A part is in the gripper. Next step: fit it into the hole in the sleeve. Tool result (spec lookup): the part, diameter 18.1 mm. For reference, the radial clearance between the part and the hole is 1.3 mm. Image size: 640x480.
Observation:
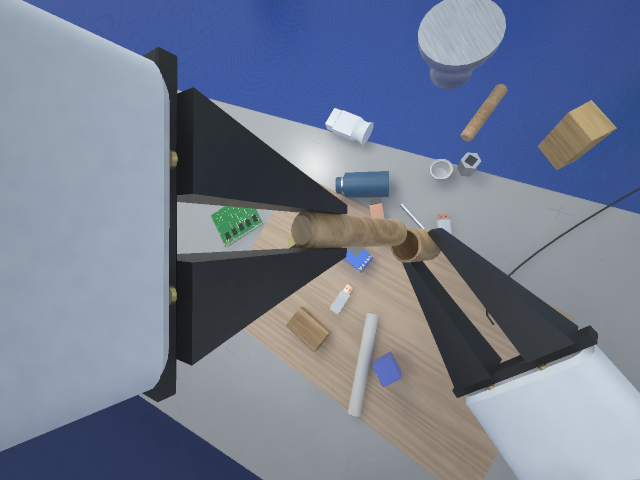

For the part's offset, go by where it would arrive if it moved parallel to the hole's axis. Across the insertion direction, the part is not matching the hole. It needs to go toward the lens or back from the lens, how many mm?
Toward the lens, 5.9 mm.
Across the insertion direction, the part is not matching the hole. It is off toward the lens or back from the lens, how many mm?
Back from the lens, 5.9 mm.
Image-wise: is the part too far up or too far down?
Too far up
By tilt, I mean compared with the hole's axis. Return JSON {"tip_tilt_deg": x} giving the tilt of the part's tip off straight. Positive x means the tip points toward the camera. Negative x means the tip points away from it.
{"tip_tilt_deg": -4}
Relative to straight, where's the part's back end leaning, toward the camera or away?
It's leaning toward the camera.
